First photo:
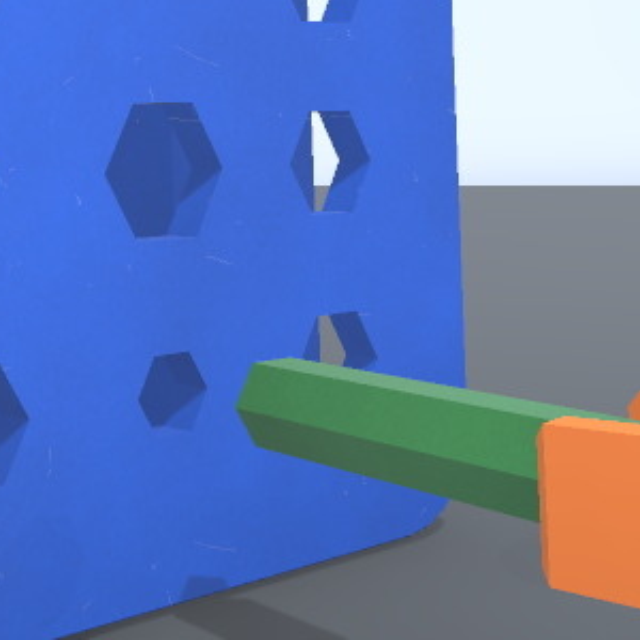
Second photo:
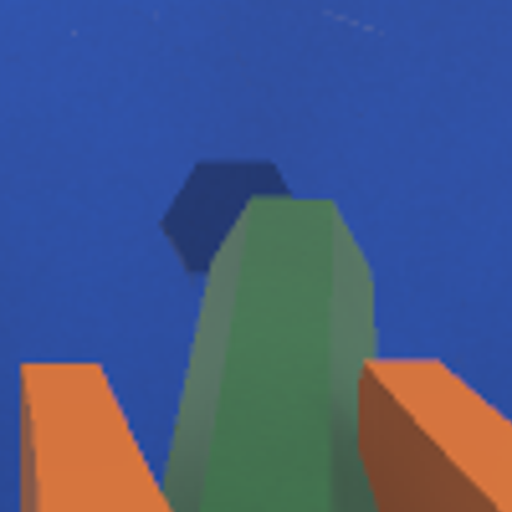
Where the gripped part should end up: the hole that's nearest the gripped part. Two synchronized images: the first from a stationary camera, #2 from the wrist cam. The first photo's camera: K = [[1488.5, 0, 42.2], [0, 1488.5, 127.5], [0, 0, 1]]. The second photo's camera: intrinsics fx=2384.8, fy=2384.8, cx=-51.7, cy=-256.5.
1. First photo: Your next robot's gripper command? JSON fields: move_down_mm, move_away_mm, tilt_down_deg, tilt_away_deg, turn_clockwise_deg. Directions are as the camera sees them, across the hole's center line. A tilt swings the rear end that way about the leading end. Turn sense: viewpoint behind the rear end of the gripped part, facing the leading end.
{"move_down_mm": 1.3, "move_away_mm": -2.9, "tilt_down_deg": -2, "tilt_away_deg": 7, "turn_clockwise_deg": 0}
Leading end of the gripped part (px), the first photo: (273, 401)
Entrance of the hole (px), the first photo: (173, 394)
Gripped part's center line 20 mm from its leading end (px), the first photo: (378, 425)
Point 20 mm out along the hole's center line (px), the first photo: (277, 412)
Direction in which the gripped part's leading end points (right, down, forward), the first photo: [-0.50, 0.02, 0.87]
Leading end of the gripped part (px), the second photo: (291, 266)
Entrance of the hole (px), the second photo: (234, 226)
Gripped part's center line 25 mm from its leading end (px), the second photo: (283, 354)
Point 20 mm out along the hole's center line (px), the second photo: (255, 283)
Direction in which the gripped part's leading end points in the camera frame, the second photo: [0.16, -0.03, 0.99]
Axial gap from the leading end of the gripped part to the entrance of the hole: 16.3 mm
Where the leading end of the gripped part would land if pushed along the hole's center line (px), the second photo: (270, 221)
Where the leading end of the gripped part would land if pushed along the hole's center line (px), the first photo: (189, 387)
